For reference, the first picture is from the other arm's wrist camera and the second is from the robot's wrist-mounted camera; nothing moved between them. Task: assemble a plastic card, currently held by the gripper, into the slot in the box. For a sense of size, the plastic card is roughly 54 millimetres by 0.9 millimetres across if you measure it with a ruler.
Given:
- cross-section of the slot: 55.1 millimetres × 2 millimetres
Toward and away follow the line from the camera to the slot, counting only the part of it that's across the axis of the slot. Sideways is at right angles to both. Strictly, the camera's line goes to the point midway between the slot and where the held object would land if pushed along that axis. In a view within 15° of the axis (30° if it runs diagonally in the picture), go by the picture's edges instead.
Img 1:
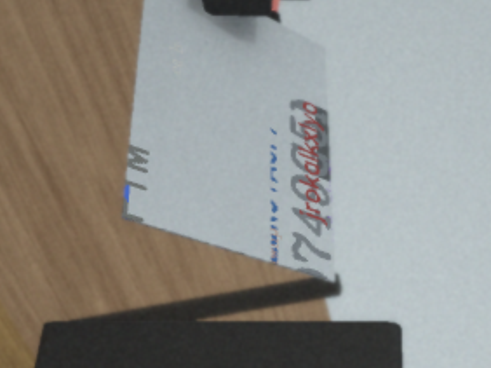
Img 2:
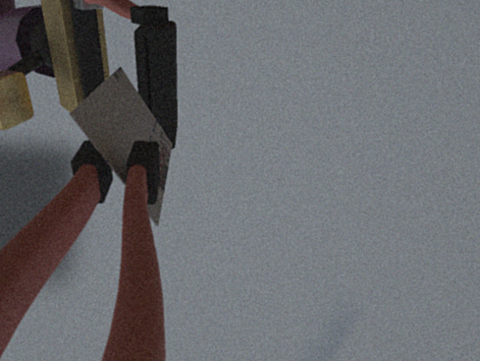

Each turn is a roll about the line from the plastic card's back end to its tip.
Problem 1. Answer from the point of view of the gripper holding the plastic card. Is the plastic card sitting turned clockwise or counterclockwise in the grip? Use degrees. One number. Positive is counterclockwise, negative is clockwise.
31

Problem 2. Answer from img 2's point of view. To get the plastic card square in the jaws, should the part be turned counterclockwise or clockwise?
Clockwise

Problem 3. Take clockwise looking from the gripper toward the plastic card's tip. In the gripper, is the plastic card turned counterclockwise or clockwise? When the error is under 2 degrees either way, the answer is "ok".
Counterclockwise

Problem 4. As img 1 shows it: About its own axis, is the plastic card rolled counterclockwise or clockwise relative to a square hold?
Clockwise
